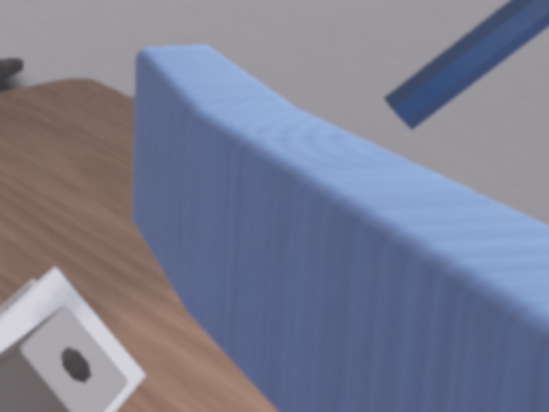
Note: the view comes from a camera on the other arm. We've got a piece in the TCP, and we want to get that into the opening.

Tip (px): (397, 113)
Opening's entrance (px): (76, 364)
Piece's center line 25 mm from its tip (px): (525, 15)
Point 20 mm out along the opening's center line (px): (142, 318)
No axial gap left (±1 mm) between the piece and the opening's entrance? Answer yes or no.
No
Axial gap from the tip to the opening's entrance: 83.2 mm
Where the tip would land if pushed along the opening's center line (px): (81, 340)
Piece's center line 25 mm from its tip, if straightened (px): (523, 23)
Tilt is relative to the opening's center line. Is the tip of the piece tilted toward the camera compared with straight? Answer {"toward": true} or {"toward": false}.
{"toward": true}
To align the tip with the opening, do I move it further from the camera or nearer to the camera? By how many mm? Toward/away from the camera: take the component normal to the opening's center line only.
Nearer, 6.0 mm
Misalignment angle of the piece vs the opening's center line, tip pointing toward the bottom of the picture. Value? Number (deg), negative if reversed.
+2.0
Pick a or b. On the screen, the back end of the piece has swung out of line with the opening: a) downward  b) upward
b
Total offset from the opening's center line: 6.9 mm
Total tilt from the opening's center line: 17.5 degrees
